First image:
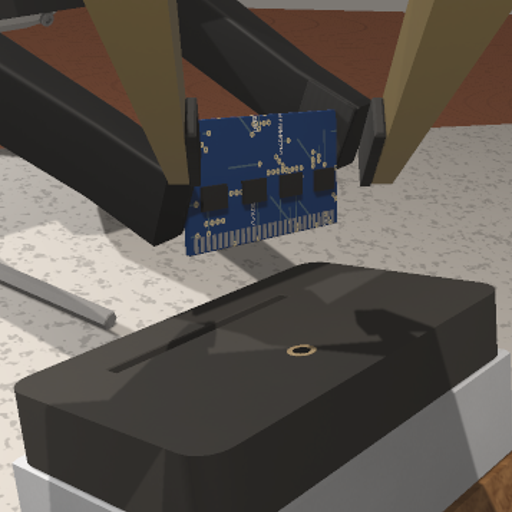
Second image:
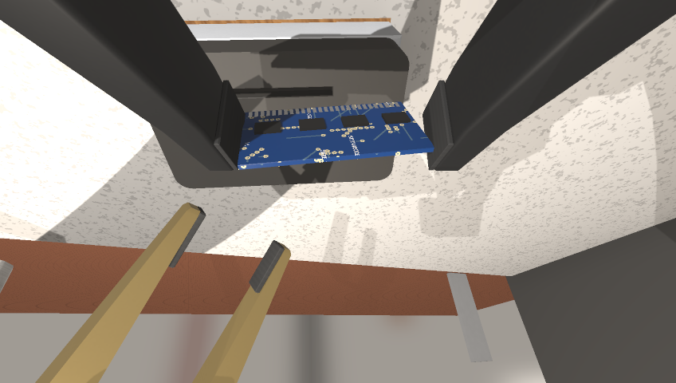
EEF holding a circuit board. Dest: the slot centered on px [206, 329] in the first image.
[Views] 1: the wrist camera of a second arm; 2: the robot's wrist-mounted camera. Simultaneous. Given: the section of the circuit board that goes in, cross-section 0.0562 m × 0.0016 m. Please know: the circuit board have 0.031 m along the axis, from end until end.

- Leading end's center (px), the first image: x=268, y=238
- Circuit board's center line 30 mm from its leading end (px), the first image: x=265, y=119
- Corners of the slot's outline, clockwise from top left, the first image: x=106, y=369, x=279, y=293, x=289, y=295, x=116, y=372
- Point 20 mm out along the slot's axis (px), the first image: x=196, y=248
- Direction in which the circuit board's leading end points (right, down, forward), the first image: [0.03, 0.98, 0.19]
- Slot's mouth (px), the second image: x=260, y=93
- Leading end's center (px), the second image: x=325, y=108
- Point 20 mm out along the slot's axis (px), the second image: x=253, y=116
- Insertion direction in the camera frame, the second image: [-0.07, -0.66, 0.75]
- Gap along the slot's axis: 16 mm
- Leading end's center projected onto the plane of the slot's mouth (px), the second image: x=323, y=90
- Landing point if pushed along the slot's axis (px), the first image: x=274, y=298
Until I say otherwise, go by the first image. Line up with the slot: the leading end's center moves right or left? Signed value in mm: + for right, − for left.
-18
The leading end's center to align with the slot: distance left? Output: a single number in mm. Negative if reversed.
+18
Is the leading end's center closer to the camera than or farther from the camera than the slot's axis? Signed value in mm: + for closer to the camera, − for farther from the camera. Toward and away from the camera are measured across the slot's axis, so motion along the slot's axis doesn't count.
-18
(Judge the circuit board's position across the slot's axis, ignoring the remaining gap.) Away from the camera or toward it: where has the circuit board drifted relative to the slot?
Away from it
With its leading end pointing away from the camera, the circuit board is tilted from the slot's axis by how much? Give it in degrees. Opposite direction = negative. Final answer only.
-2.9
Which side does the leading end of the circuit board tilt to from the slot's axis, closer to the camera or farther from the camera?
Closer
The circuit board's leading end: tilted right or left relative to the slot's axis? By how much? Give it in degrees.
Left, 4.3 deg
